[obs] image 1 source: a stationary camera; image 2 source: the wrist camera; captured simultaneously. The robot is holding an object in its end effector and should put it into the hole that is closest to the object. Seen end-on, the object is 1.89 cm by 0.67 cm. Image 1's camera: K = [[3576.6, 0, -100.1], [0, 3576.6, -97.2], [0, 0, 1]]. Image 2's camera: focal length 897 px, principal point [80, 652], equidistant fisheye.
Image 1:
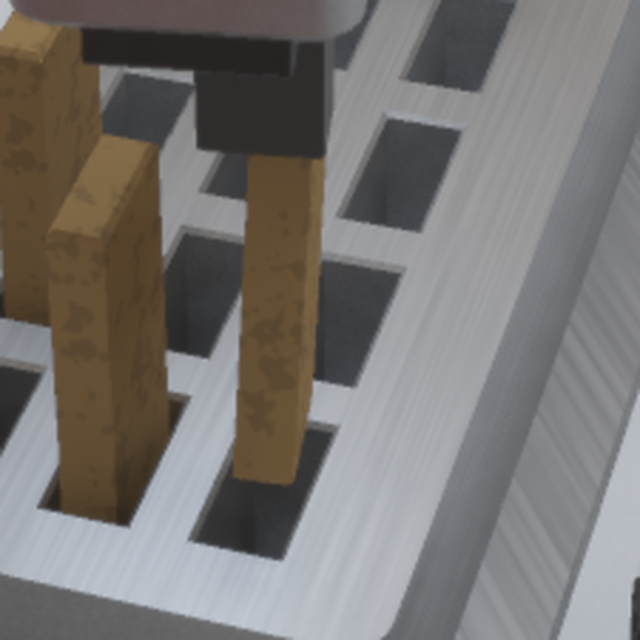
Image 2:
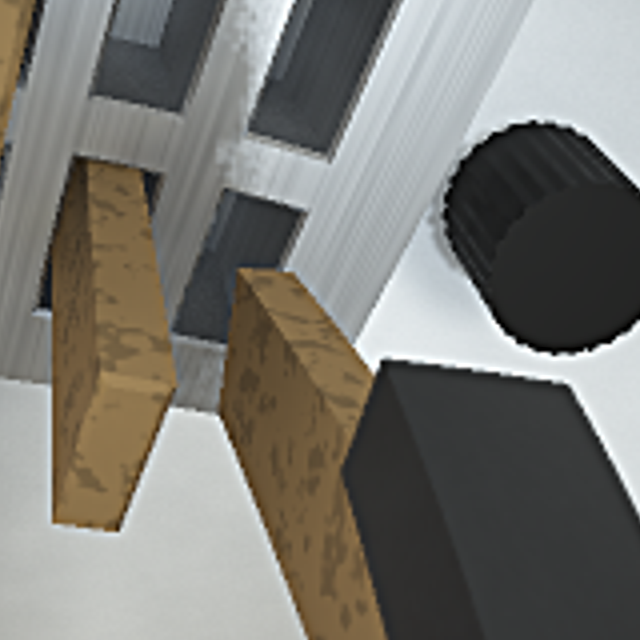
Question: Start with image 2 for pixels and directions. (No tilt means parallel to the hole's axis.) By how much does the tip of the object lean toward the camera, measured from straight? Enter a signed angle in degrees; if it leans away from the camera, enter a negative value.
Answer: -11°
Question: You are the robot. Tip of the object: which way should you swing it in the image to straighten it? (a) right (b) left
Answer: a
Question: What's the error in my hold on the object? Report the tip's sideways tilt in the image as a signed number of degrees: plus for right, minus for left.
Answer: -7°
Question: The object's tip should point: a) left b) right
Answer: b
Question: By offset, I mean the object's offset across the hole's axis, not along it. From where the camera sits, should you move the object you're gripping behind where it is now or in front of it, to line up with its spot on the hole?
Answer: In front
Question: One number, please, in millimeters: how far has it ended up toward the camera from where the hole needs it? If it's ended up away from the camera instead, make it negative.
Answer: -3.7 mm
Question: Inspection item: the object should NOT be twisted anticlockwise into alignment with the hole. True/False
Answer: True
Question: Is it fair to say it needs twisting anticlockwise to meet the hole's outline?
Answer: No
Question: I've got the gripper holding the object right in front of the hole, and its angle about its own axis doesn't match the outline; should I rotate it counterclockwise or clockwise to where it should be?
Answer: Rotate it 10° clockwise.
